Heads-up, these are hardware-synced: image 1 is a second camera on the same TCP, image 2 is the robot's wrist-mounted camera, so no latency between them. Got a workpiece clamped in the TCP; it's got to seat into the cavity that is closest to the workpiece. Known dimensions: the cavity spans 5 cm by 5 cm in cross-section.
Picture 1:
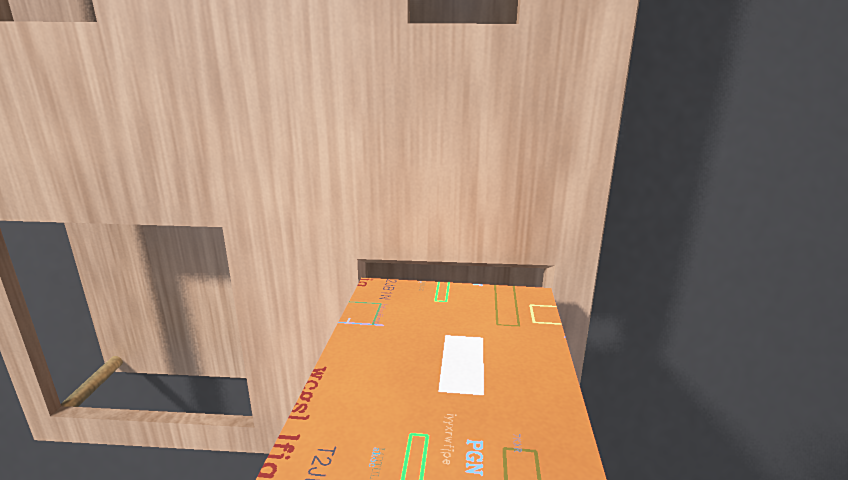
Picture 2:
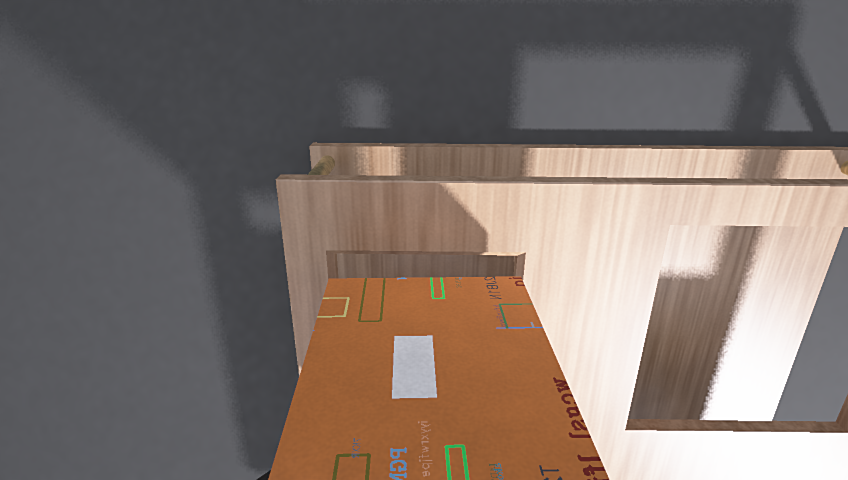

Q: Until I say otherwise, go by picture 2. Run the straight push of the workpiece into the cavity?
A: Not yet. Tilt the workpiece's tail end 2 degrees left, pivoting on its leading end. Shift the workpiece 0.001 m toward the camera. Then slide it straight in.
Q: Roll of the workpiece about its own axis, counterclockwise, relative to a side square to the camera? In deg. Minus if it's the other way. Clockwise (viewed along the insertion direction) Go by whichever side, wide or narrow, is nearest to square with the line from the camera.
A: -3
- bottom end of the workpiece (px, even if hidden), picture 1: (452, 361)
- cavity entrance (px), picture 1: (452, 345)
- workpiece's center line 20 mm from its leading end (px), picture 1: (447, 411)
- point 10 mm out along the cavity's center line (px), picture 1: (451, 366)
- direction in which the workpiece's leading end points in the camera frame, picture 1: [0.11, -0.36, 0.93]
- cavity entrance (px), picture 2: (425, 335)
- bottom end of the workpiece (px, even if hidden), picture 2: (424, 354)
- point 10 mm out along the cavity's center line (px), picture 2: (424, 356)
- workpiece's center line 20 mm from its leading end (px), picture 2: (427, 407)
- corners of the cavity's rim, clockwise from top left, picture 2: (333, 256), (518, 258), (505, 404), (344, 402)
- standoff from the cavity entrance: 0.008 m
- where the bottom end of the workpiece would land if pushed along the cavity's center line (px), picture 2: (425, 336)
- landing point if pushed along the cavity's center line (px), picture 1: (452, 344)
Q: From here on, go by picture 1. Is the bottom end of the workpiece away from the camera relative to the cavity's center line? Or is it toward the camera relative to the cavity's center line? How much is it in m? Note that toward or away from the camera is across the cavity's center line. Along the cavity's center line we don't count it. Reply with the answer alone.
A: 0.001 m toward
